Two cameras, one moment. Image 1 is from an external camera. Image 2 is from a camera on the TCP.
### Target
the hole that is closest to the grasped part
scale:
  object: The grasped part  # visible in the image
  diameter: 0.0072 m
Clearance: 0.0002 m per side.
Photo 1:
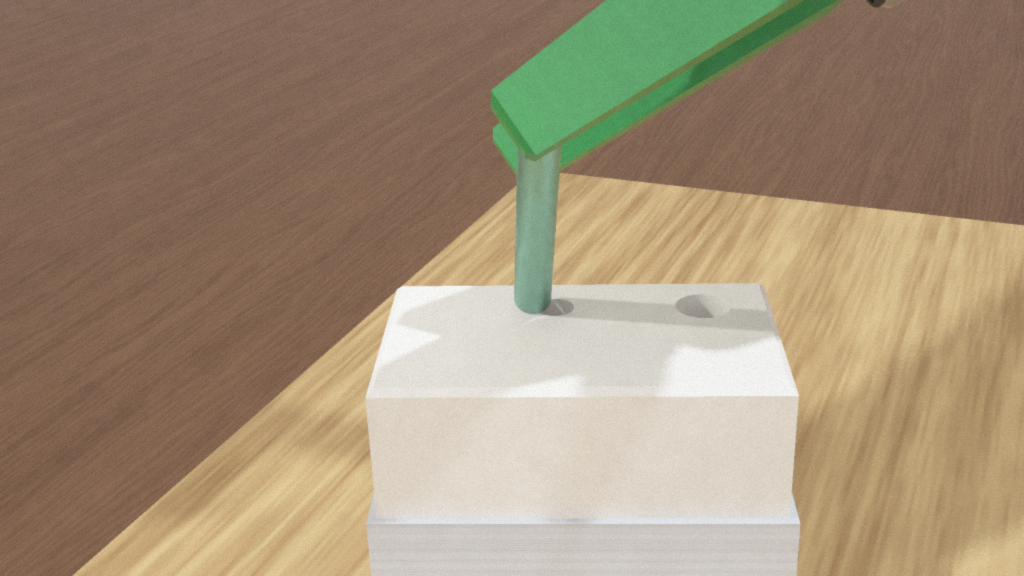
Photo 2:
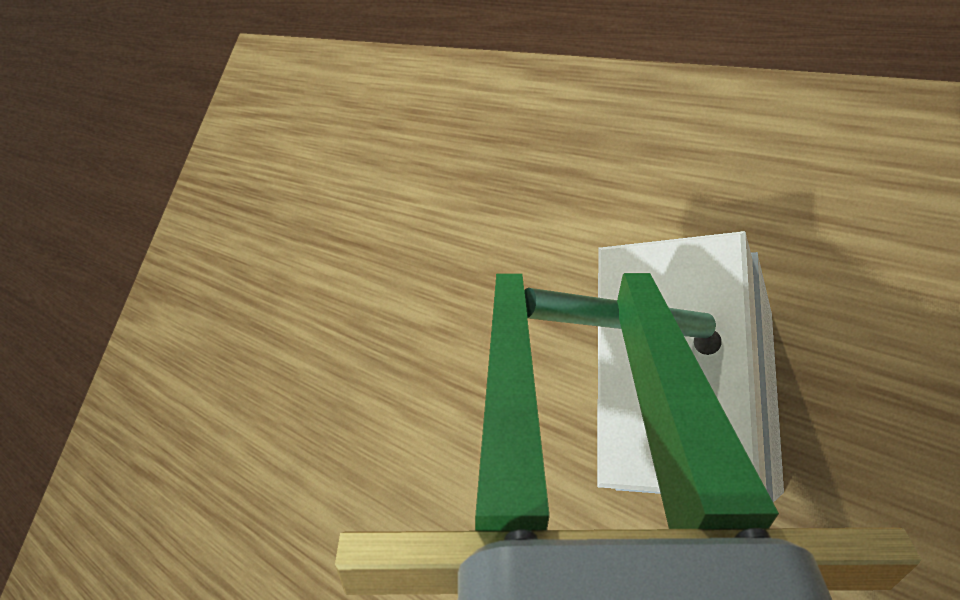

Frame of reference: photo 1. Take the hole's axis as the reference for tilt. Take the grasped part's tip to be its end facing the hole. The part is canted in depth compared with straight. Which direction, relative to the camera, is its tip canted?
Away from the camera
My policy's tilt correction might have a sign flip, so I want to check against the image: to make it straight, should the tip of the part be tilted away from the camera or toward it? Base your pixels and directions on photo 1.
The tip should be tilted toward the camera.
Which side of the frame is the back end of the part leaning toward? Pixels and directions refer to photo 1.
Right
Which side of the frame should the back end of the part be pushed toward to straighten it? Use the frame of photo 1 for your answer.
Left
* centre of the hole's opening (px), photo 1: [554, 307]
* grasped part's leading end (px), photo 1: [532, 298]
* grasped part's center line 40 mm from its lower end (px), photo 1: [538, 170]
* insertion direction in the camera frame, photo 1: [0.03, 0.90, 0.43]
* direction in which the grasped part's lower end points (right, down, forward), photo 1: [-0.01, 0.53, 0.84]
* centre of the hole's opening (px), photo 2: [707, 341]
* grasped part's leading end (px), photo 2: [705, 325]
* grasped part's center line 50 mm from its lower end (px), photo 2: [562, 307]
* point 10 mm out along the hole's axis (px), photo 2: [702, 334]
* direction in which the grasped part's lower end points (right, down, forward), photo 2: [0.87, 0.11, 0.49]
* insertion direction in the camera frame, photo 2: [0.46, 0.24, 0.85]
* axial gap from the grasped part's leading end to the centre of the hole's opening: 2.1 mm
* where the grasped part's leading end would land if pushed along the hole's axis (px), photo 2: [706, 327]
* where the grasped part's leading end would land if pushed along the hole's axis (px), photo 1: [532, 307]
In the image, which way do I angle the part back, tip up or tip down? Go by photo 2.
Tip down
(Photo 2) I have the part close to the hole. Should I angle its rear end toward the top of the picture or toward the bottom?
Top
